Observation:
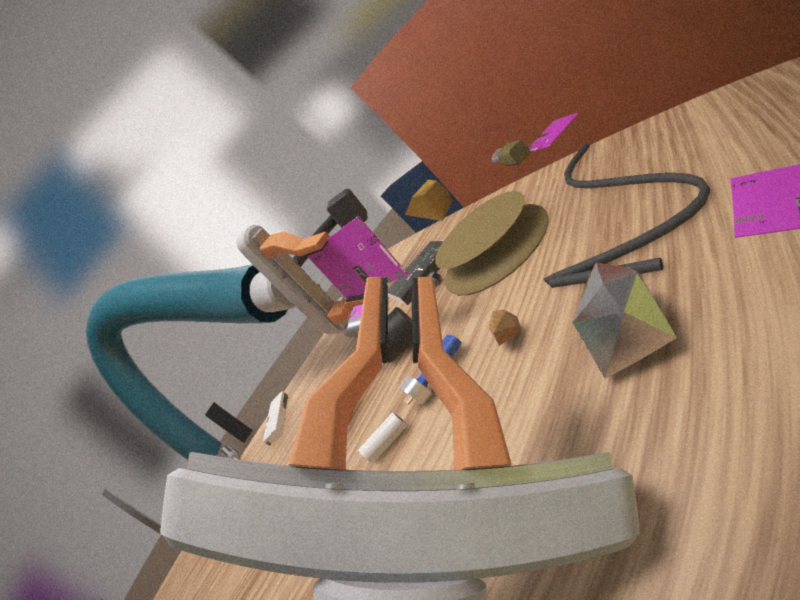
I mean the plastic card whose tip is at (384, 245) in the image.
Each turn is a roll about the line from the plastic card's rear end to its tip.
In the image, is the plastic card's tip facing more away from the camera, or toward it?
toward
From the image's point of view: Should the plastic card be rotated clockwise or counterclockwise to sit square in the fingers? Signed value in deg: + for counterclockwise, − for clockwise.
+6.8
